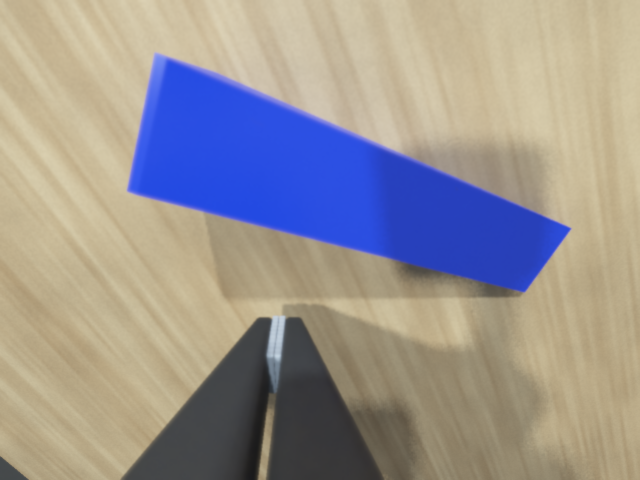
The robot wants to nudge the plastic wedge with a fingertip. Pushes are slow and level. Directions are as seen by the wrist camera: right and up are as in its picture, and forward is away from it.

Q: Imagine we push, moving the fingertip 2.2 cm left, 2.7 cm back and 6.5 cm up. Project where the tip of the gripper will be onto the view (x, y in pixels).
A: (177, 95)

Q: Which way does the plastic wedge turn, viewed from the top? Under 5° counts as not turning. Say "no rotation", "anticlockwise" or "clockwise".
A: clockwise

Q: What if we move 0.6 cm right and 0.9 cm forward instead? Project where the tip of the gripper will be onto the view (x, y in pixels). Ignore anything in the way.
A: (300, 325)
